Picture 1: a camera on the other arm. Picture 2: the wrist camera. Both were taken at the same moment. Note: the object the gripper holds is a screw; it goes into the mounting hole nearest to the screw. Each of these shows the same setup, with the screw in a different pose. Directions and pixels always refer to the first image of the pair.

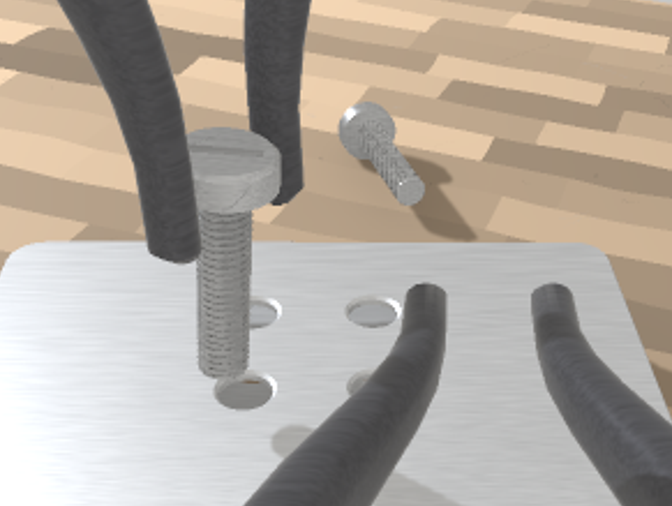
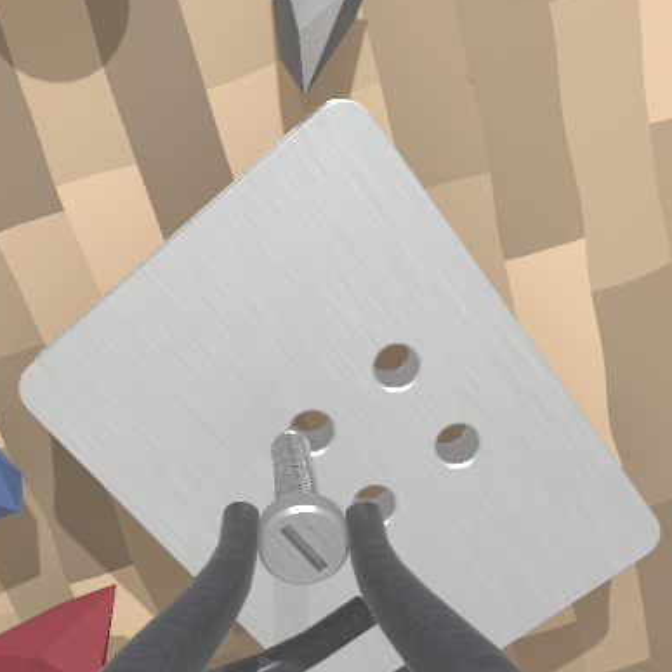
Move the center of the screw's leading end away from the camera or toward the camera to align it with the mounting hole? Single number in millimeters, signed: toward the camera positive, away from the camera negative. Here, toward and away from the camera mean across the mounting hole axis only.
-4

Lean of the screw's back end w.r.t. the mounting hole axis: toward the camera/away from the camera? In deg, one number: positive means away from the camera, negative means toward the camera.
-2

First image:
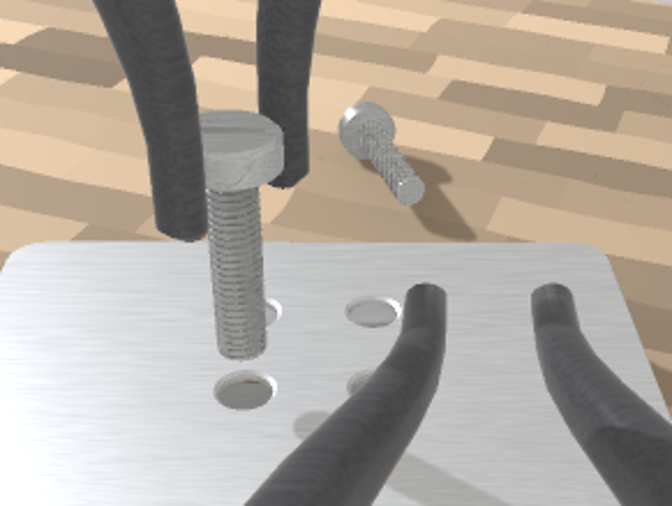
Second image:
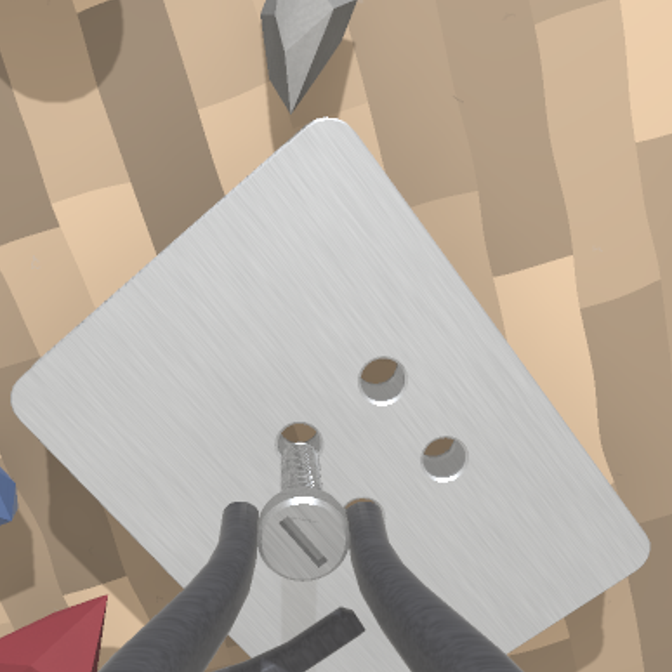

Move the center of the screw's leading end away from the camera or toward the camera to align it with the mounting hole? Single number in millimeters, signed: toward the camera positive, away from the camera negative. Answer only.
0

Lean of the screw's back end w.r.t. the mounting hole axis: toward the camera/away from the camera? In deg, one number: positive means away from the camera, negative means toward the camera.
0

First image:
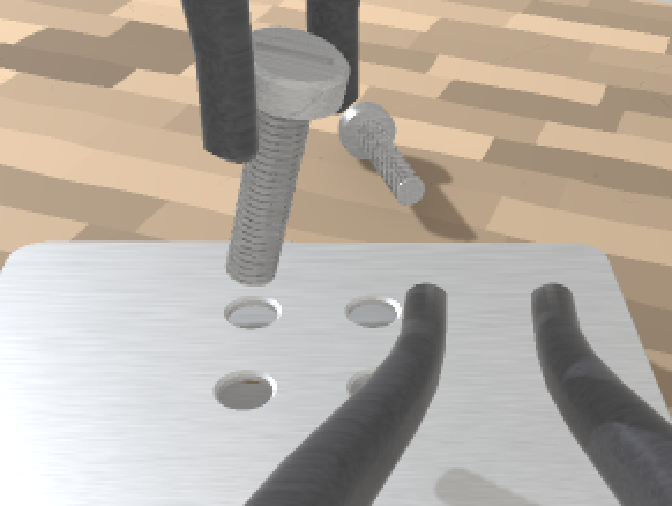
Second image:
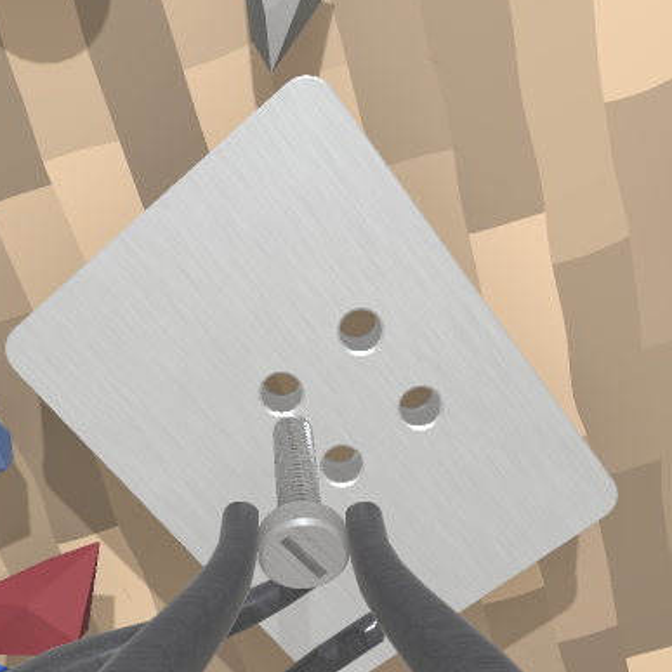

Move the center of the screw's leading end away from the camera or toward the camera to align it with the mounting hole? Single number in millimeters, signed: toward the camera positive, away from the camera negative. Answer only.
2

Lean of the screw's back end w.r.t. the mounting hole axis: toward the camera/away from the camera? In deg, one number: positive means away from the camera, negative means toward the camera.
-8
